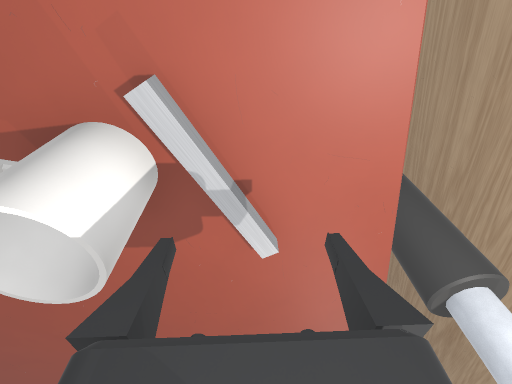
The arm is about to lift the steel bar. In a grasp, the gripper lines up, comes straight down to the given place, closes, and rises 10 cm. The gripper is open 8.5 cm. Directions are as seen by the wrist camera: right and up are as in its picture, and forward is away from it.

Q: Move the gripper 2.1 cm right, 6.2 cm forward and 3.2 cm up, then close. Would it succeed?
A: No.

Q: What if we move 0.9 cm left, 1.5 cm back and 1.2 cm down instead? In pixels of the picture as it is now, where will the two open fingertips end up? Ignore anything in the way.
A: (145, 274) and (315, 268)

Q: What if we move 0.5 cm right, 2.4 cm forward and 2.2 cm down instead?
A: (193, 269) and (322, 265)

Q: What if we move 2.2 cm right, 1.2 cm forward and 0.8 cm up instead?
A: (217, 225) and (355, 221)

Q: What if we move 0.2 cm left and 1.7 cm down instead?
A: (170, 273) and (321, 268)

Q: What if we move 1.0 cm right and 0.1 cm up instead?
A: (192, 242) and (343, 237)

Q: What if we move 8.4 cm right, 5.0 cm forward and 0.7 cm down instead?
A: (307, 238) and (417, 235)

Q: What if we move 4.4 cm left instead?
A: (95, 243) and (247, 238)
